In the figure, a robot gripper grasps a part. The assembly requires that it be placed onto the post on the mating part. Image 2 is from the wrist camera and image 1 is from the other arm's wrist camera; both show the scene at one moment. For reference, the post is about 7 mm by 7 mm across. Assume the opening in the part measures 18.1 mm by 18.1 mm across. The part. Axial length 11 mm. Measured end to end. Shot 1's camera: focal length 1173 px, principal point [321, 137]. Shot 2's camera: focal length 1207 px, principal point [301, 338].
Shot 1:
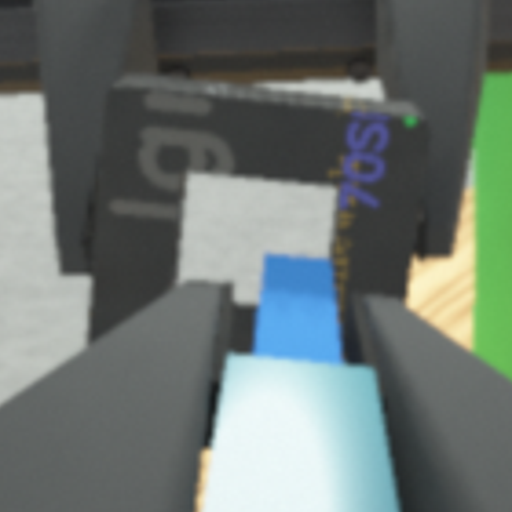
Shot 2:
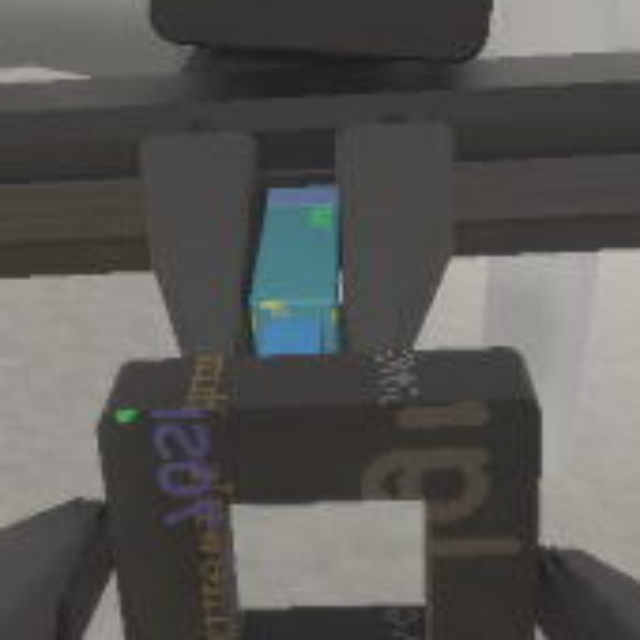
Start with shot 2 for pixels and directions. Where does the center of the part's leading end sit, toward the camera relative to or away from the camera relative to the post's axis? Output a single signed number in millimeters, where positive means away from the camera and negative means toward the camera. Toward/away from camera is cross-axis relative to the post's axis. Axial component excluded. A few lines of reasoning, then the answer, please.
Shot 2: leading end at [327, 526], post at [282, 483]
Shot 1: leading end at [253, 257], post at [294, 283]
Let g be the gap along the axis, d the offset away from shot 2's camera, and s the offset to the right in shot 2
s ≈ 4.6 mm
In shot 2 it looks 3.7 mm out along the axis: 0.51 g + 0.86 d - 0.03 s = 3.7
In shot 1 it looks 3.0 mm out along the axis: 0.3 g - 0.95 d = 3.0
Solving: g = 8.4 mm, d = -0.5 mm
Final answer: -0.5
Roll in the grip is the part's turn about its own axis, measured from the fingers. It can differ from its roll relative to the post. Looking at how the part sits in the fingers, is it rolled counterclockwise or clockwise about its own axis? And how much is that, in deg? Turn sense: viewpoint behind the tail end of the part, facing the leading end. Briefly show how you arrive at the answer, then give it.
Across its leading end, its midline runs from [137, 532] to [521, 521]
Square in the fingers, that would run from [136, 507] to [518, 546]
So it's rolled about 9° counterclockwise
Final answer: Counterclockwise, 9°
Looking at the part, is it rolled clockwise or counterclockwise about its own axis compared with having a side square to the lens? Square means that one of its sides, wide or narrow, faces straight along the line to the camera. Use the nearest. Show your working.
Across its leading end, its midline runs from [137, 532] to [521, 521]
Square to the camera, that would run from [136, 522] to [520, 531]
So it's rolled about 3° counterclockwise
Final answer: Counterclockwise
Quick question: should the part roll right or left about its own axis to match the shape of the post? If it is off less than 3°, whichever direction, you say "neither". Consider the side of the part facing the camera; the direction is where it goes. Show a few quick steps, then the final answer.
Across its leading end, its midline runs from [137, 532] to [521, 521]
Matched to the post, that would run from [137, 532] to [521, 521]
So it's rolled about 0°
Final answer: neither
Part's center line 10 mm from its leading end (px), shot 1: [256, 234]
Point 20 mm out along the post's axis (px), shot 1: [294, 234]
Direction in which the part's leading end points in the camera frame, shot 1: [0.02, 0.18, -0.98]
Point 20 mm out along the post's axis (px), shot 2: [272, 602]
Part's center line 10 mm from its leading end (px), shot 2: [326, 589]
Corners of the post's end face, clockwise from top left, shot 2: [261, 467], [301, 465], [303, 500], [263, 501]
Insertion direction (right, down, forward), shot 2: [0.03, -0.40, 0.92]
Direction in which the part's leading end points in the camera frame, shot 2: [0.03, -0.40, 0.92]
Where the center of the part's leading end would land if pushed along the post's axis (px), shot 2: [328, 482]
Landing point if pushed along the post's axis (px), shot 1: [250, 278]
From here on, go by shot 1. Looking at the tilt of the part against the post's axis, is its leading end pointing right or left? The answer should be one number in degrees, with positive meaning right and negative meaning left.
0
